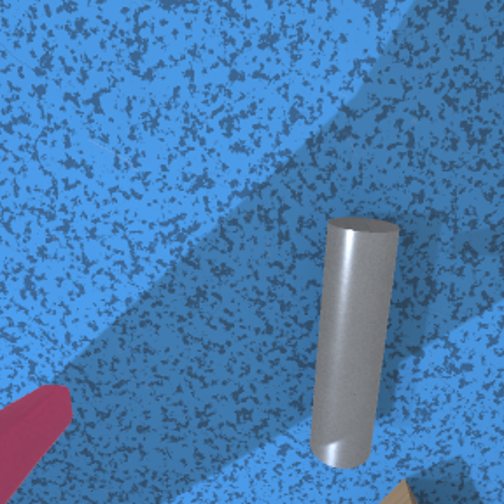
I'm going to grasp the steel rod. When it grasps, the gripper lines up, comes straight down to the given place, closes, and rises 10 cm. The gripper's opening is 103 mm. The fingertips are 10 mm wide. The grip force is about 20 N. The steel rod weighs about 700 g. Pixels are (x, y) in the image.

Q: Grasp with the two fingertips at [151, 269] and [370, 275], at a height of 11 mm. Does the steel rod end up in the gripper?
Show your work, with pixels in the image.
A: Way in: a finger hits the steel rod at [377, 281].
Answer: No
